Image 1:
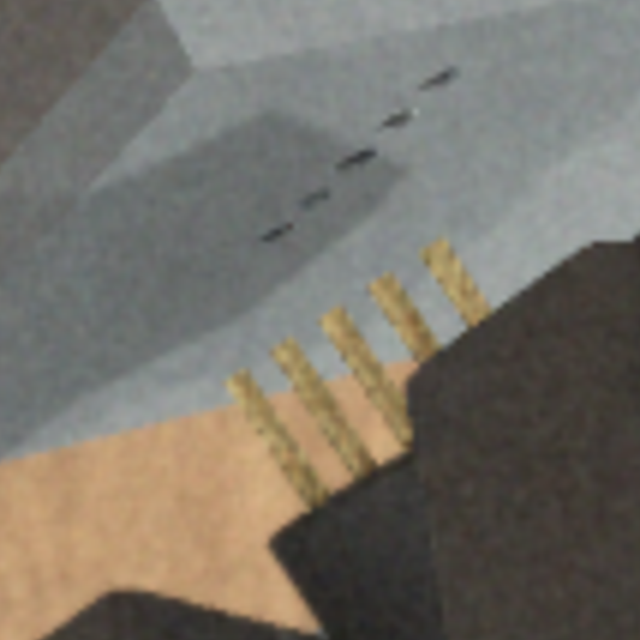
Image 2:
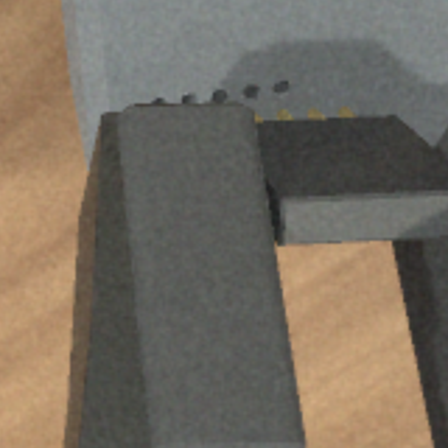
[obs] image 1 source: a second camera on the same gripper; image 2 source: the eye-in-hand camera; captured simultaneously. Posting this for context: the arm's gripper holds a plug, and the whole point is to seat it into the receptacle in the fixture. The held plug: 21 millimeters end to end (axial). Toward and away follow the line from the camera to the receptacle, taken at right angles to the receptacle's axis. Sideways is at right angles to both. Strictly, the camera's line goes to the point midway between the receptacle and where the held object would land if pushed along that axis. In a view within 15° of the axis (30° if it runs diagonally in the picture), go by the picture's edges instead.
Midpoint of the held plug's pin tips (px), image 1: x=328, y=311
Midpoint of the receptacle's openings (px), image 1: x=354, y=162
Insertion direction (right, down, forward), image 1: [-0.37, -0.89, 0.28]
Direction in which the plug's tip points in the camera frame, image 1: [-0.54, -0.84, 0.07]
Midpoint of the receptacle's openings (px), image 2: x=220, y=97
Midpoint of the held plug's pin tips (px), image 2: x=282, y=115
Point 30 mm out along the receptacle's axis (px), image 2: x=306, y=353
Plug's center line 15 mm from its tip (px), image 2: x=348, y=185
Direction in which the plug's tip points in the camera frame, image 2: [-0.07, -0.37, 0.93]
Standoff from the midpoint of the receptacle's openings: 0.0035 m
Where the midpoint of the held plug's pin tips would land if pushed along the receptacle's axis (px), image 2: x=272, y=90
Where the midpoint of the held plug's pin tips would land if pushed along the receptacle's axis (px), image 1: x=285, y=225
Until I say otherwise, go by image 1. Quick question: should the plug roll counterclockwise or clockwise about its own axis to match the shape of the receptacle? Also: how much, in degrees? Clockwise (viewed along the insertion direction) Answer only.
Counterclockwise, 9°
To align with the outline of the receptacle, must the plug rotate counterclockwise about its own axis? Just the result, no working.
Yes
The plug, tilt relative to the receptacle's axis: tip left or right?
Left
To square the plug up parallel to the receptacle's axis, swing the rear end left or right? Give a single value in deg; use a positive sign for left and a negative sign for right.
7
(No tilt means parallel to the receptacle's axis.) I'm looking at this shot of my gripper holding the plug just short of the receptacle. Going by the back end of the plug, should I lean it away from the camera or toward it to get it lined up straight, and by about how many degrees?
Toward the camera, 15°
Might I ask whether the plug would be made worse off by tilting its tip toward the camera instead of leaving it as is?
Yes
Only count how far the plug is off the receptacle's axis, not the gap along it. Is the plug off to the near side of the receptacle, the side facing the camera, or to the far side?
far
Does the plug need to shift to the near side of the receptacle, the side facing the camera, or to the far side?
near
